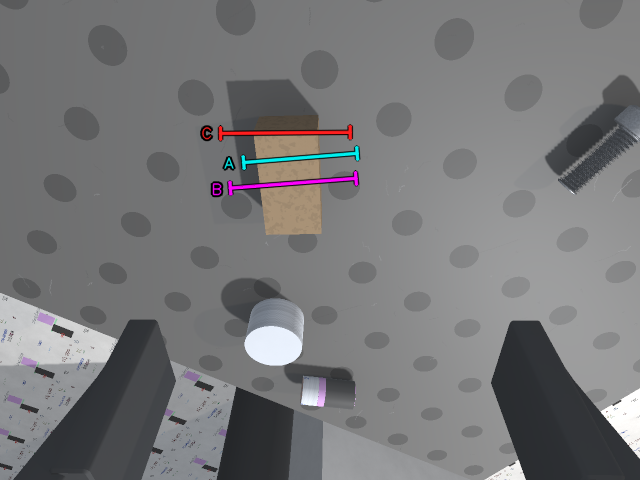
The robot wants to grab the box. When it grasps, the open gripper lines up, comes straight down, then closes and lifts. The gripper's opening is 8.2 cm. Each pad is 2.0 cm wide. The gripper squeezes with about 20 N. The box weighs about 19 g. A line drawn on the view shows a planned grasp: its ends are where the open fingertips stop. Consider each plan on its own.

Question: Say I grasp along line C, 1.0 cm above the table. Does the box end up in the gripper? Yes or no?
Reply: Yes

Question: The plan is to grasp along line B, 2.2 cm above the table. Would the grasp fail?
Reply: No.

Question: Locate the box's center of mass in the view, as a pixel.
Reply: (291, 176)
